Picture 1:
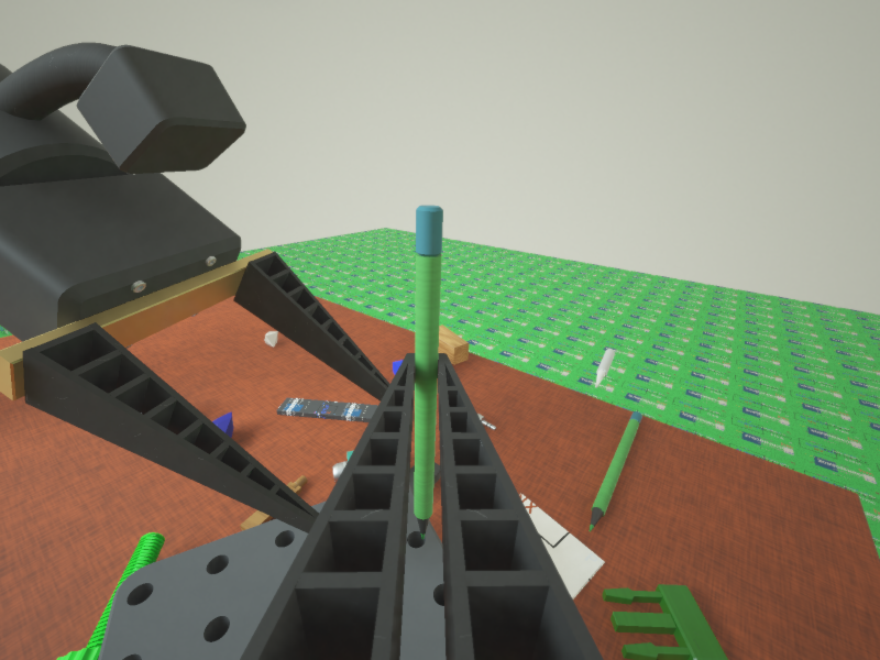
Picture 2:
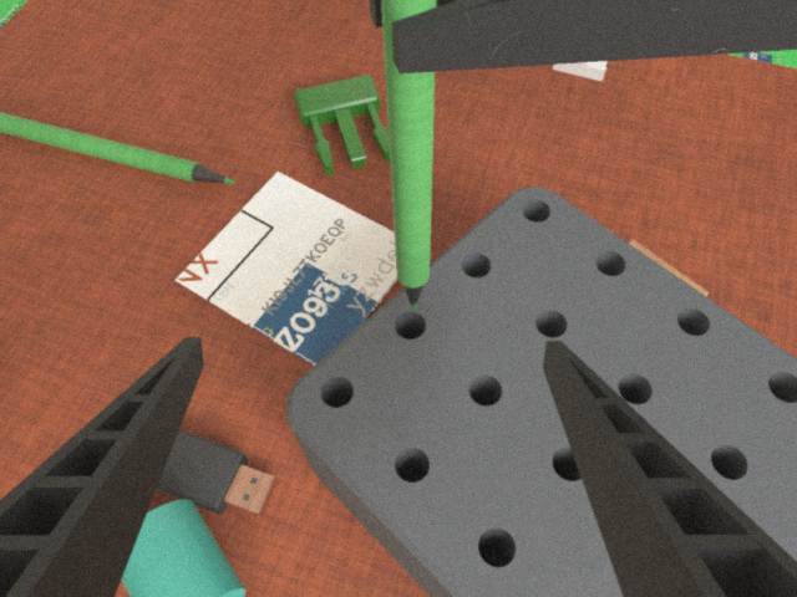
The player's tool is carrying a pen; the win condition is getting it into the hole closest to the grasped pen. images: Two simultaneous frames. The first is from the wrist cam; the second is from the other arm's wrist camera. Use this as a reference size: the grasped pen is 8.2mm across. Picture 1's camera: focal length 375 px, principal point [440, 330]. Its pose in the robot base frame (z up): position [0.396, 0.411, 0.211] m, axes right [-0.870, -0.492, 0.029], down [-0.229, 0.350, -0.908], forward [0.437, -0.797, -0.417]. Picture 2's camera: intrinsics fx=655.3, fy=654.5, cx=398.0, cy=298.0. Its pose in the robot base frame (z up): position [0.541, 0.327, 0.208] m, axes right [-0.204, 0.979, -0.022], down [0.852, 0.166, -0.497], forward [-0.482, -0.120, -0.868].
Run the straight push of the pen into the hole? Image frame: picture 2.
No. Move the pen 1.0 mm left and 3.6 mm towards the camera. Then push it straight in.
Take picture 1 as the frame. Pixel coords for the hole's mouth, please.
[416, 539]
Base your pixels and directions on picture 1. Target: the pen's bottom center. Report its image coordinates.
[422, 538]
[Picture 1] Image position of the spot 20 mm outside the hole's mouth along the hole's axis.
[416, 509]
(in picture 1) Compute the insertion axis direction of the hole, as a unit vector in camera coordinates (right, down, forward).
[-0.03, 0.91, 0.42]
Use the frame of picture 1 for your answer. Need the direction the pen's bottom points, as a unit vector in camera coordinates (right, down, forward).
[-0.03, 0.91, 0.41]
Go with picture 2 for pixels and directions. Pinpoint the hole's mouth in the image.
[410, 325]
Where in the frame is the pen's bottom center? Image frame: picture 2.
[413, 307]
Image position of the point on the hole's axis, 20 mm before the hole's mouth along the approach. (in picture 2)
[409, 288]
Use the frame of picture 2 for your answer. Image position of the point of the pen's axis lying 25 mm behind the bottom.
[412, 257]
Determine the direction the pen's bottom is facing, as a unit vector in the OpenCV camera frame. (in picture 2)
[0.03, 0.50, 0.87]
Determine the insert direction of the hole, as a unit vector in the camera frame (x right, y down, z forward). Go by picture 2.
[0.02, 0.50, 0.87]
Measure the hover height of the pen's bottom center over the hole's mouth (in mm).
3.5
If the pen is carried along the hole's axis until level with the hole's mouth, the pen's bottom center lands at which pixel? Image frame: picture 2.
[413, 313]
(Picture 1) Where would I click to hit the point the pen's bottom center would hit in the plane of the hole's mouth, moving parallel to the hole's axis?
[422, 543]
